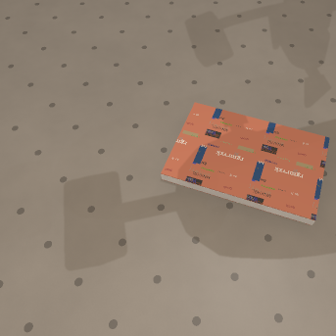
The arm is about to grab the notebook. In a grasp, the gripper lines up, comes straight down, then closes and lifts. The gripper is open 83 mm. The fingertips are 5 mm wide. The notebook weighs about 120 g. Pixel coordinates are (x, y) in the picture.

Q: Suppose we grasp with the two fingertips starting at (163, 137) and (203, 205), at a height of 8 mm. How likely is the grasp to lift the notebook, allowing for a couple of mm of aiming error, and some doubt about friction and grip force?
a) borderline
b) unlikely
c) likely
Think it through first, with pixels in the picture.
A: Way in: clear.
The fingers overlap it by 4 mm from their tips.
They meet a corner or a slope.
That's too steep for friction to hold.
Answer: b
